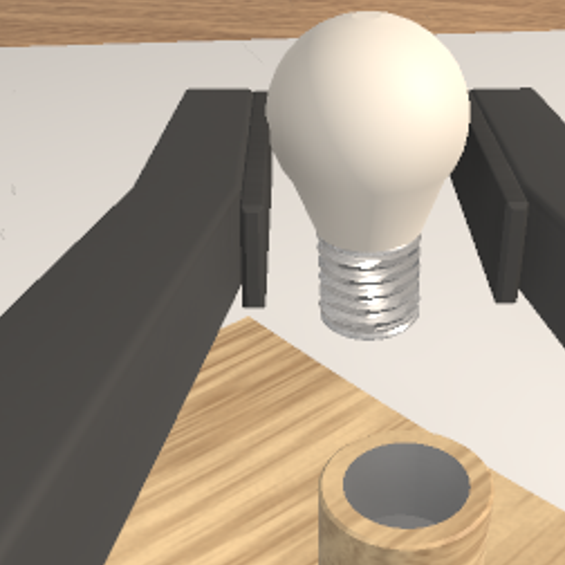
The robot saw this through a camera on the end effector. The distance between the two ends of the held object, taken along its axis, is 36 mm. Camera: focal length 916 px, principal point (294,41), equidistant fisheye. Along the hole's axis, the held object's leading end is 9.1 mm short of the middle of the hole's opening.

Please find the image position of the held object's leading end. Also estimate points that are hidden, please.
(369,314)
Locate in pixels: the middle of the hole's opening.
(406,483)
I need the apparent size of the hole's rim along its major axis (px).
127 px
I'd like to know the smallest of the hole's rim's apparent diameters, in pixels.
86 px
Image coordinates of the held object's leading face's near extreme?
(367,342)
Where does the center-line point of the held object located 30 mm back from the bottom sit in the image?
(367,73)
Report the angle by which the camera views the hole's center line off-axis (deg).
45.7°
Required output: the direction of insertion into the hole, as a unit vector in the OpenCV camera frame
[0.02, 0.96, 0.29]
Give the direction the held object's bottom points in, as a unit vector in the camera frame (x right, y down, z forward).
[0.04, 0.96, 0.29]
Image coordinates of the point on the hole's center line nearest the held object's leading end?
(411,419)
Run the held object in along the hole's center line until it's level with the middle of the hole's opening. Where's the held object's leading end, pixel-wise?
(367,374)
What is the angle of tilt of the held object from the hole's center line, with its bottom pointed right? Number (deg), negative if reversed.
1.2
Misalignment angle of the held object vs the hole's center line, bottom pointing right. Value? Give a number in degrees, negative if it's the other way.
1.2
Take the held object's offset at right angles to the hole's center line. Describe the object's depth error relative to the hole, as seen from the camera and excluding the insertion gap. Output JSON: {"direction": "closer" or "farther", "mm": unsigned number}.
{"direction": "farther", "mm": 19.2}
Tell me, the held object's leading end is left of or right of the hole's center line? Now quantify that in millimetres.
Left, 5.0 mm
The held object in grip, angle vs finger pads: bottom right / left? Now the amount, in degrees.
Right, 2.3°
